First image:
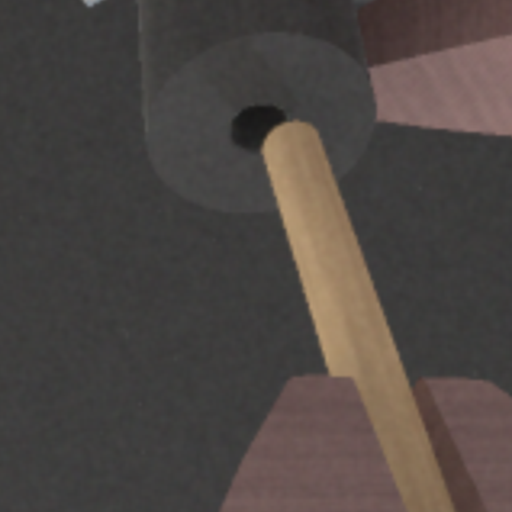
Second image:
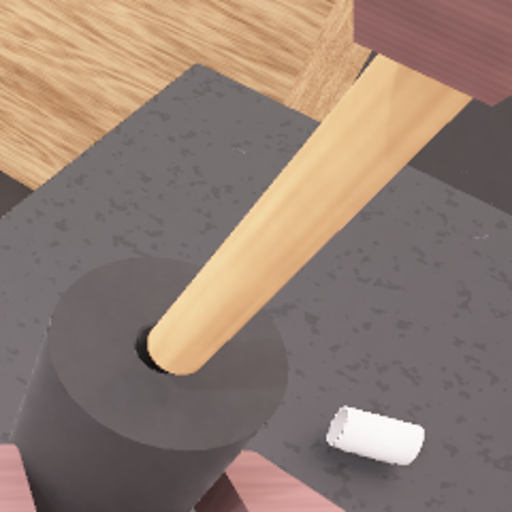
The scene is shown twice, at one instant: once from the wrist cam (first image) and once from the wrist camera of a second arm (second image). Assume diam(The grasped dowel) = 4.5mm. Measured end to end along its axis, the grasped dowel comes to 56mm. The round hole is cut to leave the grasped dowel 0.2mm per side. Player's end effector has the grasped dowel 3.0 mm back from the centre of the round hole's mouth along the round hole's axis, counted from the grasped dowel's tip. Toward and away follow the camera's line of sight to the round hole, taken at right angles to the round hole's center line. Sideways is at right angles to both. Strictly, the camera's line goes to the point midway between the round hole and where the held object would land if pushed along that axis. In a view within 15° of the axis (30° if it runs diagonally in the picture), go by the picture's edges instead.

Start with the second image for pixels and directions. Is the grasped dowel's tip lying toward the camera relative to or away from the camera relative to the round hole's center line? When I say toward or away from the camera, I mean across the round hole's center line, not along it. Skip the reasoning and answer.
toward
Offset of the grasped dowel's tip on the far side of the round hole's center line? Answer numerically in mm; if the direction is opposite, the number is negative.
-2
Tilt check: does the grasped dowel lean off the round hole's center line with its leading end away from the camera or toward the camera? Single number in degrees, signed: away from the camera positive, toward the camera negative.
4
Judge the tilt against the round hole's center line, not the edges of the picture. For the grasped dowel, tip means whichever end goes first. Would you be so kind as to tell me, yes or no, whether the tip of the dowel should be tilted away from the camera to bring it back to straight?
No
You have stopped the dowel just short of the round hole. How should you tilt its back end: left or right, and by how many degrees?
Left, 7°
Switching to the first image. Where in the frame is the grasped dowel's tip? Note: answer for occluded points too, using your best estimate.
(291, 146)
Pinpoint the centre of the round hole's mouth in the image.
(259, 129)
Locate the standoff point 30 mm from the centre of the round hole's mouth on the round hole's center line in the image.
(298, 417)
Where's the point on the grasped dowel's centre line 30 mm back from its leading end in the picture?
(376, 404)
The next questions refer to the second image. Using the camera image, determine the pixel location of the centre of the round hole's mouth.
(167, 347)
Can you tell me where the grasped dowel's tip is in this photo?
(177, 347)
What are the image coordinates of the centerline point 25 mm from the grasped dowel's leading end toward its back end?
(413, 87)
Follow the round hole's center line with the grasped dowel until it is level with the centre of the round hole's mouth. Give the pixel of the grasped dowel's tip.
(163, 370)
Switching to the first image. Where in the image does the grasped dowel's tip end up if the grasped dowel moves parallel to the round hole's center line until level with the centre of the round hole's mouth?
(287, 121)
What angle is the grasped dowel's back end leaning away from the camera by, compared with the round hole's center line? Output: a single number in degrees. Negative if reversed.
-7
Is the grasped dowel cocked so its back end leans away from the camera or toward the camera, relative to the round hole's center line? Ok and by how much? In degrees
toward, 7 degrees
